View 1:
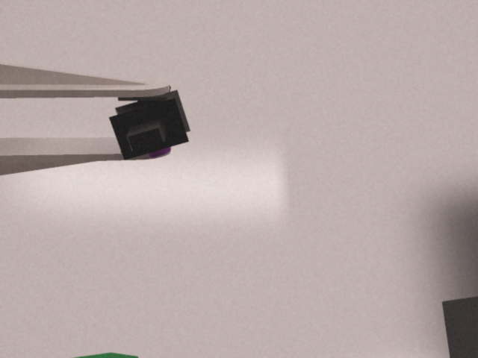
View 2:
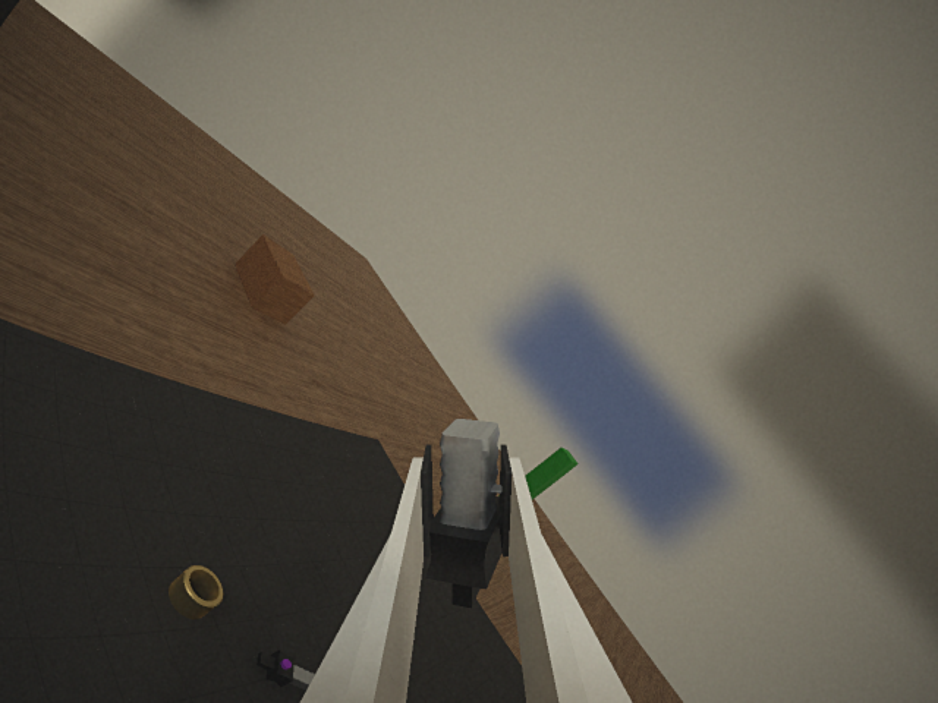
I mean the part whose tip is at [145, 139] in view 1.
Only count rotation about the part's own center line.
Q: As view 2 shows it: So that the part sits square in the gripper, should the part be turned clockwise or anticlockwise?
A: anticlockwise
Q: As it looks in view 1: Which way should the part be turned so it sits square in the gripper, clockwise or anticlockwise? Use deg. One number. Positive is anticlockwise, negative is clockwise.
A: -16
